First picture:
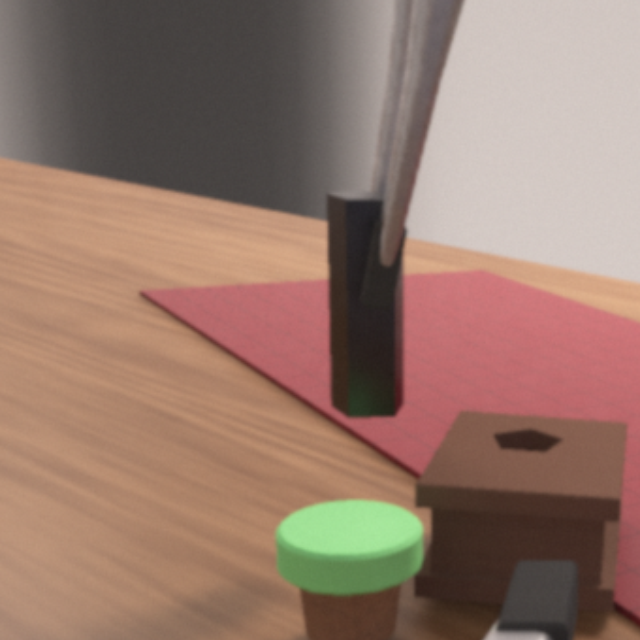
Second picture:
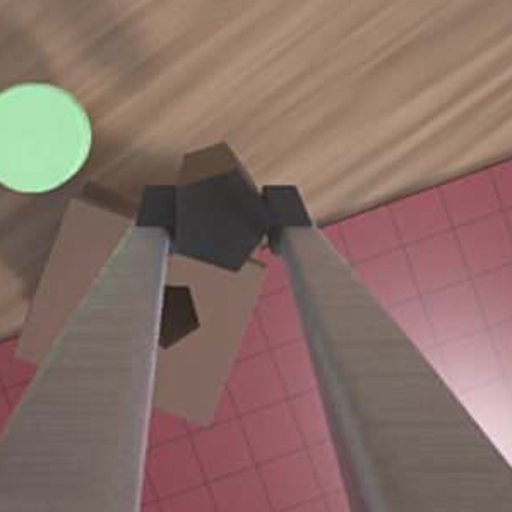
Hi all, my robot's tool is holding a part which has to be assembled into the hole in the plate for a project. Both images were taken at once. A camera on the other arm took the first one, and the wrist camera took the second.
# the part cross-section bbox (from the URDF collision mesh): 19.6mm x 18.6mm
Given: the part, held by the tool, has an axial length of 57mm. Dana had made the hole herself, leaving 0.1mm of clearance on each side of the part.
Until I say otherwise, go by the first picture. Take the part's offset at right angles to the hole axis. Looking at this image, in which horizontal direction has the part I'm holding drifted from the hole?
To the left.
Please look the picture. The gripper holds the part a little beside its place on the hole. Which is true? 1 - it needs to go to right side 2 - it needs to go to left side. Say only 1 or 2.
1
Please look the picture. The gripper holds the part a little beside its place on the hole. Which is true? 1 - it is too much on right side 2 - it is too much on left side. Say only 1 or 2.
2
